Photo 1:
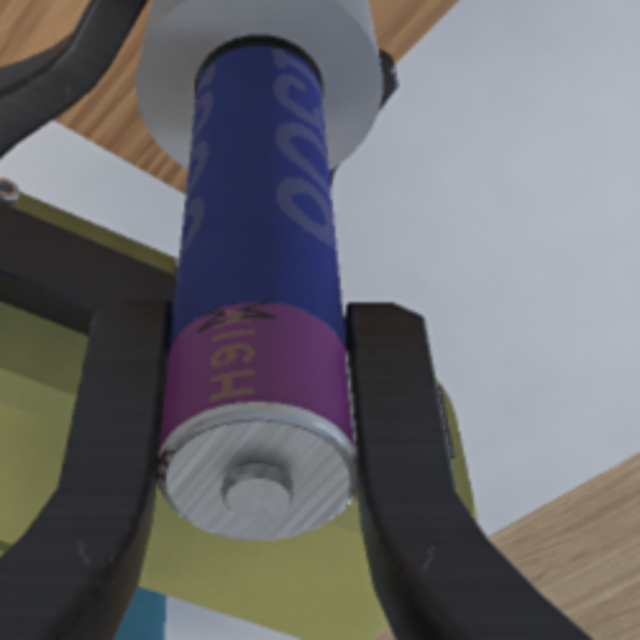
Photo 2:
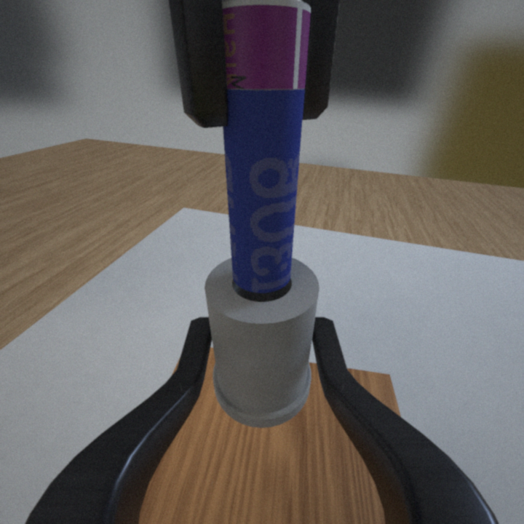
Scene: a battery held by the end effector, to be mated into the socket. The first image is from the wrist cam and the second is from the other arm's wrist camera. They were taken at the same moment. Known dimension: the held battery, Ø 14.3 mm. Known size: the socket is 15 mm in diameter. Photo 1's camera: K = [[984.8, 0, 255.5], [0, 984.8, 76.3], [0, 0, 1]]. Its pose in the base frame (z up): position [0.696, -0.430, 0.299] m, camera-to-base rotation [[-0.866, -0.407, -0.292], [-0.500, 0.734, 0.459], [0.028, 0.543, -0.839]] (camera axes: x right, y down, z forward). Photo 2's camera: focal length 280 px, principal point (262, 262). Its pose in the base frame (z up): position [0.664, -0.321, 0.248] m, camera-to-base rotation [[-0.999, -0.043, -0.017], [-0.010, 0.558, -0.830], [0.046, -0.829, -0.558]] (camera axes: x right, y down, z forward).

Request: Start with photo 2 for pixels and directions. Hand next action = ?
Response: It's lined up and straight, so push it straight in.
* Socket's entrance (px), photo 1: (259, 91)
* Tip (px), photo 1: (258, 98)
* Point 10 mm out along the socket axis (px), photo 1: (258, 141)
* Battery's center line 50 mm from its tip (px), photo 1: (257, 482)
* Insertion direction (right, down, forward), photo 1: [0.01, -0.52, 0.85]
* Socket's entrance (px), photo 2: (261, 281)
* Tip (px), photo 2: (261, 275)
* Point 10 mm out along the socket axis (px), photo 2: (261, 247)
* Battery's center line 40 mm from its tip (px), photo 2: (262, 85)
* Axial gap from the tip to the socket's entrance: 2 mm
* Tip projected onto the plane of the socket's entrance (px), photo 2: (261, 281)
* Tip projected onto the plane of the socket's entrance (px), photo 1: (259, 90)
